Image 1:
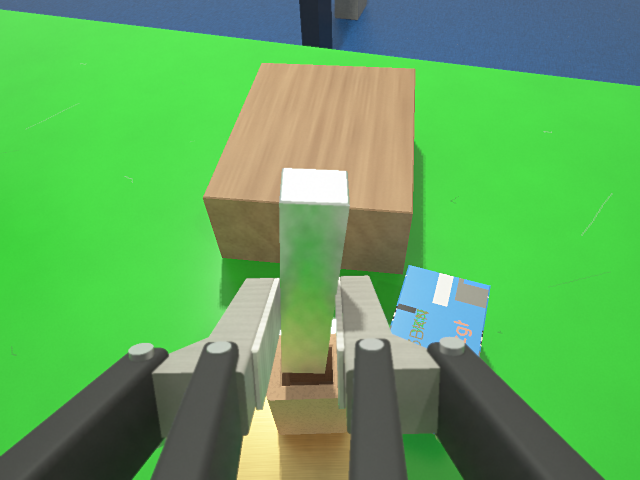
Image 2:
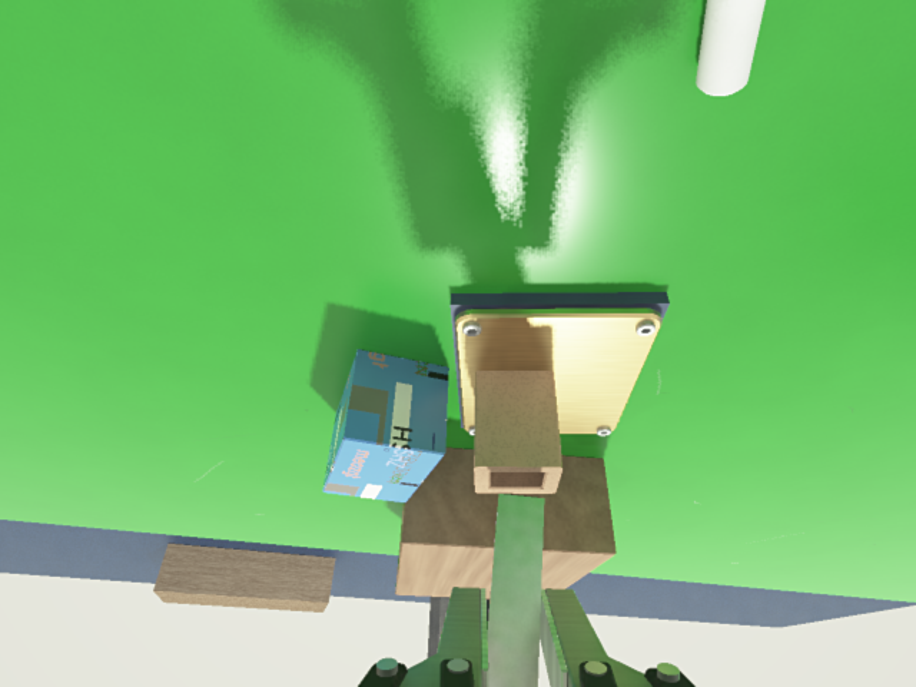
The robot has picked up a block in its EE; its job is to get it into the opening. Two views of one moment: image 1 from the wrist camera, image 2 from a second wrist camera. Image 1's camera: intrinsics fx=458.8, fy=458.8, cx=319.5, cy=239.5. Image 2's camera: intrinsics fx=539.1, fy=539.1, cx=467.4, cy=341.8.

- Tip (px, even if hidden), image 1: (303, 358)
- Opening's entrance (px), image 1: (307, 365)
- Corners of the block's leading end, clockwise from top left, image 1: (284, 345), (323, 346), (323, 372), (283, 371)
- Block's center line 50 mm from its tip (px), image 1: (309, 270)
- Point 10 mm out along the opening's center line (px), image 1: (305, 352)
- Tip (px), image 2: (520, 499)
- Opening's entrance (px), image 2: (516, 480)
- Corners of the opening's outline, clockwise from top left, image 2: (490, 472), (545, 473), (541, 488), (489, 488)
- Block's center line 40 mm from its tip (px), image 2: (512, 638)
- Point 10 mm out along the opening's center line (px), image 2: (517, 510)
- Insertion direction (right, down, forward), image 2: [0.02, -0.82, 0.57]
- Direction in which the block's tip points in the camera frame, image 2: [0.11, -0.82, 0.56]
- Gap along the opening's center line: 6.7 mm
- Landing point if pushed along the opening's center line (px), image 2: (519, 480)
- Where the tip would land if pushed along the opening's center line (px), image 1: (304, 367)
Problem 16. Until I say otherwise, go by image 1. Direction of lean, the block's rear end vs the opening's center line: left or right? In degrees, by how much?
Right, 5°
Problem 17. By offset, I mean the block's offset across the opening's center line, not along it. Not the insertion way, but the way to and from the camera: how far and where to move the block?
0.7 mm farther from the camera
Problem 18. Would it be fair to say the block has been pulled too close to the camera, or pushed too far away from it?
pulled
